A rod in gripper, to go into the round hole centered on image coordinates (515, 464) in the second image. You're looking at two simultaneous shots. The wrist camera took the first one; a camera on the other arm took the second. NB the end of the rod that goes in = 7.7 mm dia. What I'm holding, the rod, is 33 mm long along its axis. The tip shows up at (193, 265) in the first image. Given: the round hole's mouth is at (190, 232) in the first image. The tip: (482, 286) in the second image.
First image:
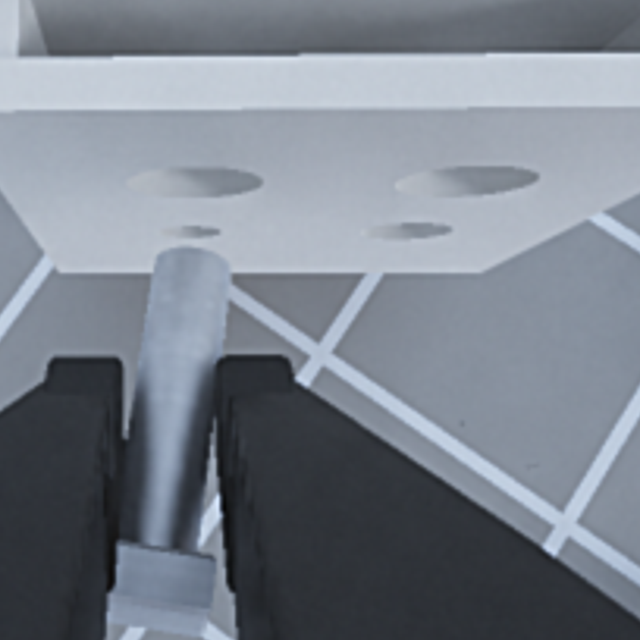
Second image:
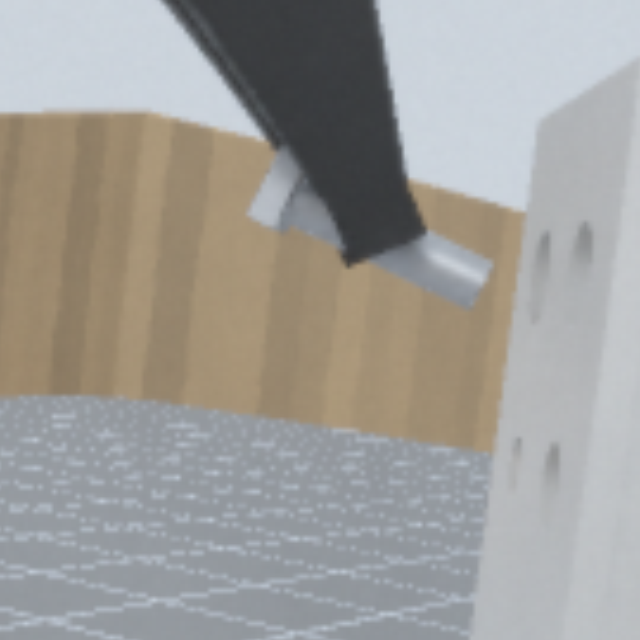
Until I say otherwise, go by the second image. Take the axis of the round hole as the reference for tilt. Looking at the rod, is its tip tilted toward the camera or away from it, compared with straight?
toward
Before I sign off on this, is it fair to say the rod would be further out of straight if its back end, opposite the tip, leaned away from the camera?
Yes
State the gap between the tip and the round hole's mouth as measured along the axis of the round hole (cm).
0.79 cm
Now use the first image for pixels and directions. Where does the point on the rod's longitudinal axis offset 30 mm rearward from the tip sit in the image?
(149, 576)
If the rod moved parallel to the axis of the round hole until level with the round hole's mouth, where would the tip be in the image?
(192, 188)
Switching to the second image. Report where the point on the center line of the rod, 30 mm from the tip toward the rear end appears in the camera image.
(288, 194)
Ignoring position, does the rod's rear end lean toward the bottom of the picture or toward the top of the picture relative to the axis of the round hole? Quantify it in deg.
Up, 20°
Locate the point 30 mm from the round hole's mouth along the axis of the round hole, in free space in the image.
(302, 440)
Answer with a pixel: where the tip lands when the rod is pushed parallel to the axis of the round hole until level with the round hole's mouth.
(537, 294)
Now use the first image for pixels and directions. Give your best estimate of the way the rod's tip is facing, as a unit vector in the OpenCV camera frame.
[0.15, -0.84, 0.53]
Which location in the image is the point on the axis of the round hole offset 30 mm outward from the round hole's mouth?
(192, 483)
